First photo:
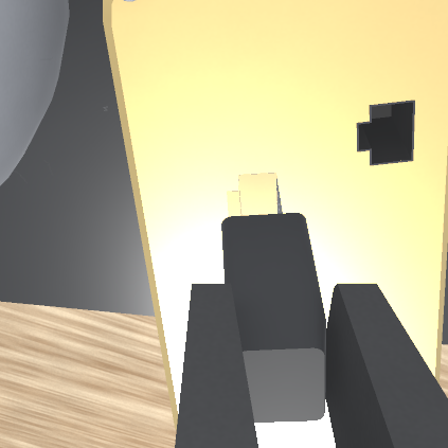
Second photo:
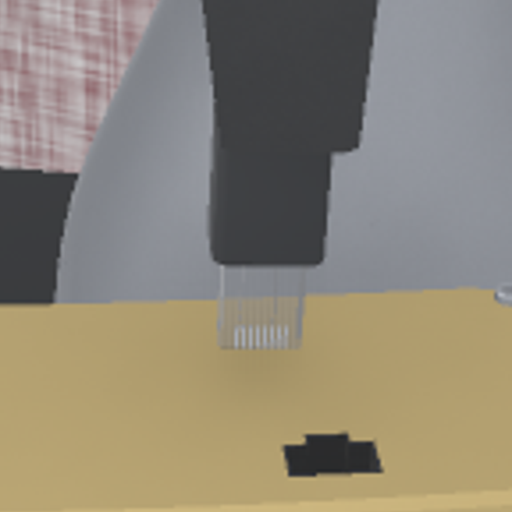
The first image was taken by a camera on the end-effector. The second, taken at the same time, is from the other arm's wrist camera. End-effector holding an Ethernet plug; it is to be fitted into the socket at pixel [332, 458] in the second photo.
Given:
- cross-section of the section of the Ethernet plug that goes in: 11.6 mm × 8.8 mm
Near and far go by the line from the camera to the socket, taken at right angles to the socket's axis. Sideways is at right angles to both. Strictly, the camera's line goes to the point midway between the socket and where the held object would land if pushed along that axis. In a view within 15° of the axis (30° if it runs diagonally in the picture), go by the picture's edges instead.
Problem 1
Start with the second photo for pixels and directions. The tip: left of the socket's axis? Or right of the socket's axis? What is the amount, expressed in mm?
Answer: left, 11.1 mm
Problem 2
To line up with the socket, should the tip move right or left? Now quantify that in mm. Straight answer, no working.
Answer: right, 11.1 mm
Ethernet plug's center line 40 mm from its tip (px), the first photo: [278, 363]
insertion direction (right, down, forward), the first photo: [0.02, -0.53, 0.85]
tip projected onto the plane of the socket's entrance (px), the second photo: [257, 368]
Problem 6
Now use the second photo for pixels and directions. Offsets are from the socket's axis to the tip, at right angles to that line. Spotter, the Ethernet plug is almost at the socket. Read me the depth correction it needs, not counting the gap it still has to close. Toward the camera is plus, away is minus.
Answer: +23.1 mm
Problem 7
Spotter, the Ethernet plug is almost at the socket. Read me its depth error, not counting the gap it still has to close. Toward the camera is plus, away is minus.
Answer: -23.1 mm
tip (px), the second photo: [258, 339]
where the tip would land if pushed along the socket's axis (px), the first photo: [255, 184]
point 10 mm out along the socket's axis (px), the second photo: [335, 397]
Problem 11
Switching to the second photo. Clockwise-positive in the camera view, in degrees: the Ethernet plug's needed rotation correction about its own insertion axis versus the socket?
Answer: -2°
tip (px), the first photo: [258, 200]
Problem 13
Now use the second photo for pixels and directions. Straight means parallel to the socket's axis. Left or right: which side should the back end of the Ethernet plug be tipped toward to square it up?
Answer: Left
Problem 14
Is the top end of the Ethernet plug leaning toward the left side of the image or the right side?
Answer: Right side
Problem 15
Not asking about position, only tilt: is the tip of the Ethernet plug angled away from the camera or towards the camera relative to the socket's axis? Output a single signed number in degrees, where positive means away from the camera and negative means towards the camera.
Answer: -2
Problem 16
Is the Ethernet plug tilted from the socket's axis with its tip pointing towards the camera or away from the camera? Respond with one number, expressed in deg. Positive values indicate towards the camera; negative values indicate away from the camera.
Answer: 2
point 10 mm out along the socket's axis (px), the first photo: [406, 165]
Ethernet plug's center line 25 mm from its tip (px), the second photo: [269, 183]
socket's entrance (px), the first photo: [391, 133]
